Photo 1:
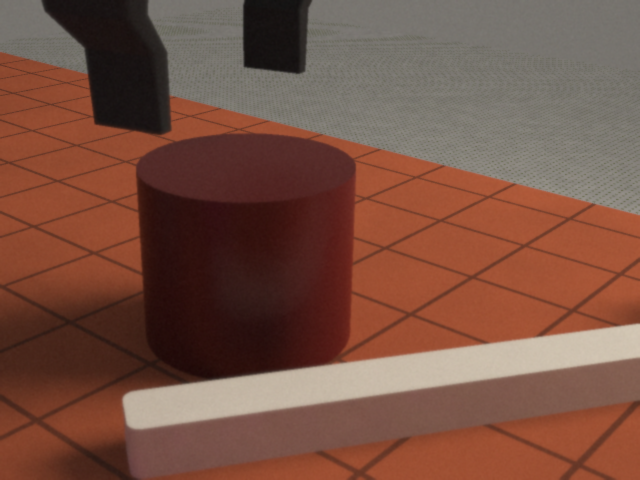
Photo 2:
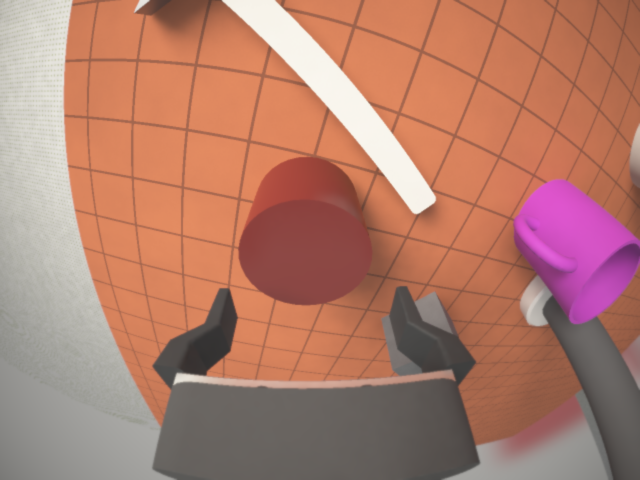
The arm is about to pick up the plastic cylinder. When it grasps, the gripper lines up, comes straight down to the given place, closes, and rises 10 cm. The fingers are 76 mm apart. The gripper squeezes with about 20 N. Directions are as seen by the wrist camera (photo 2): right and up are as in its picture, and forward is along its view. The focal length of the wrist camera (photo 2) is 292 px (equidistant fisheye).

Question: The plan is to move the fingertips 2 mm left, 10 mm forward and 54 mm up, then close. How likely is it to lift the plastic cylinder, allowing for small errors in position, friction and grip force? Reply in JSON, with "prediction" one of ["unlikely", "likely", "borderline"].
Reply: {"prediction": "borderline"}

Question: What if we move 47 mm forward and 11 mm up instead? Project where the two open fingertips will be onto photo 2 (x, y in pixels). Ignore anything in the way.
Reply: (254, 271) and (375, 270)

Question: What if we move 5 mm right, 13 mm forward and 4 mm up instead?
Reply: (249, 290) and (395, 288)
